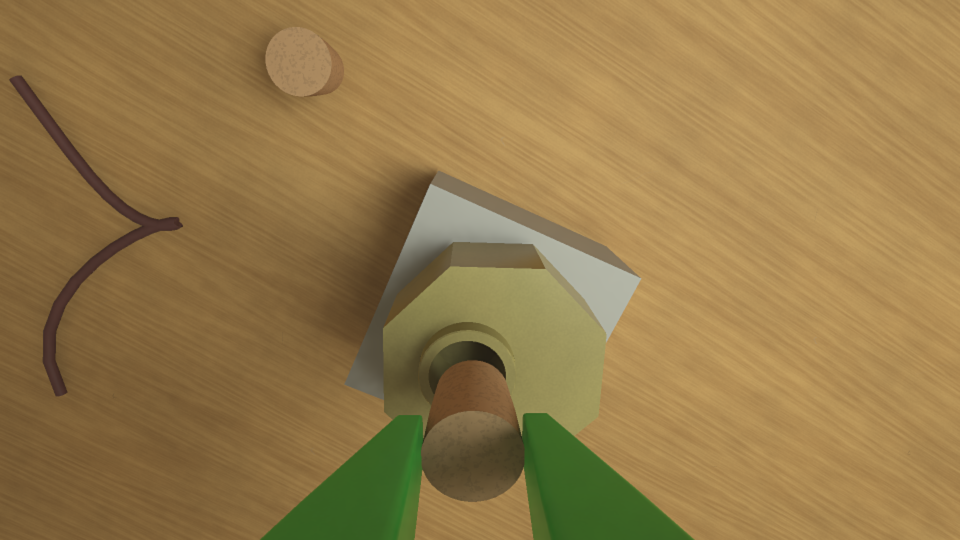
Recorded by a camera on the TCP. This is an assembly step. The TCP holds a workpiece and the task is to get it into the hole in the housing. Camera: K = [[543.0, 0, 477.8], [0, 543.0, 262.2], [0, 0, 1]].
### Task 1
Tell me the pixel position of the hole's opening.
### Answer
(467, 376)

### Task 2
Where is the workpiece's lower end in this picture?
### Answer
(472, 393)

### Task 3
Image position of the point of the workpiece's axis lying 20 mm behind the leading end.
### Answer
(472, 431)

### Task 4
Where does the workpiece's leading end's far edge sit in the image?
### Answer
(472, 424)

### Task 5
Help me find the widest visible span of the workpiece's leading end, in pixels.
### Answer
72

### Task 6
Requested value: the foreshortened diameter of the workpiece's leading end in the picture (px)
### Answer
64

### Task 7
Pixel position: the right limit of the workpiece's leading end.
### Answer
(508, 393)

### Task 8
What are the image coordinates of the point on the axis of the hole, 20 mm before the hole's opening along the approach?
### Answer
(467, 409)

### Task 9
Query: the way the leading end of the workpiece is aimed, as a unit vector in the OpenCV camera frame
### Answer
[-0.02, -0.27, 0.96]

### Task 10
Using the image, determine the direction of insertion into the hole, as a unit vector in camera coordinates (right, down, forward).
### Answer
[-0.02, -0.25, 0.97]

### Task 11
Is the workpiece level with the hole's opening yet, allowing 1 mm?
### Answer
no

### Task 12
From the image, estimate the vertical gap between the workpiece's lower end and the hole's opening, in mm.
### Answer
11

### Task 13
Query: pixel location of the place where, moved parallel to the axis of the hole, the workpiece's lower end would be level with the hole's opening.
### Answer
(472, 376)

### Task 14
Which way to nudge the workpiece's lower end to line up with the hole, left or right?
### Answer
left

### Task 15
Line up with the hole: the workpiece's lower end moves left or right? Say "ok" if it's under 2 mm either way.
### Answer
ok

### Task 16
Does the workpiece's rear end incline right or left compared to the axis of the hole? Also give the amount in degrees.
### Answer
0°

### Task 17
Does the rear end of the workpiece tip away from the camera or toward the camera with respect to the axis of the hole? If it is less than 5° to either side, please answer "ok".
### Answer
ok
